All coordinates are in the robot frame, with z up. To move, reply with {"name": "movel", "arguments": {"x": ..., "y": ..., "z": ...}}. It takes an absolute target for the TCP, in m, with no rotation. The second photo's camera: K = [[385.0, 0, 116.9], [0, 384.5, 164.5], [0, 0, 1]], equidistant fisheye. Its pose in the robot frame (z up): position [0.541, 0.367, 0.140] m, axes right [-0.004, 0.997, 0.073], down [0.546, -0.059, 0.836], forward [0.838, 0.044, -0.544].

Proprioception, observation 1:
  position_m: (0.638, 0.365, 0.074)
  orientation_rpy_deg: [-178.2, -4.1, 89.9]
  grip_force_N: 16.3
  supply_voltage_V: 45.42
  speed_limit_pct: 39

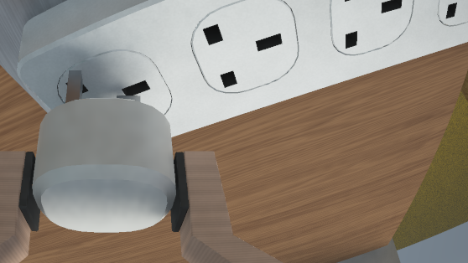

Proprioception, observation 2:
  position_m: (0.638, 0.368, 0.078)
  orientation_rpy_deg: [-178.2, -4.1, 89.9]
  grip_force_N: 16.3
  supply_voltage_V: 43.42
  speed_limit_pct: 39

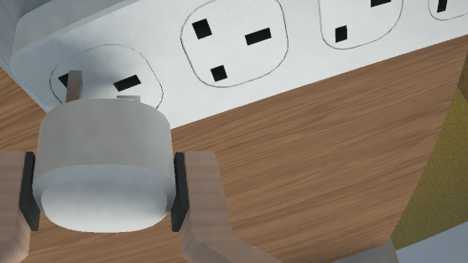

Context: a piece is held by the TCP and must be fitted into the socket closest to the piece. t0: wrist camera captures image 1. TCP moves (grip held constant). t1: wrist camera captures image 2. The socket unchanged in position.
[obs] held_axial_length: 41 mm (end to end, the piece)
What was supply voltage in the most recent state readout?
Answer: 43.42 V
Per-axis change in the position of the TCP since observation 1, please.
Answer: (0.000, 0.003, 0.004)
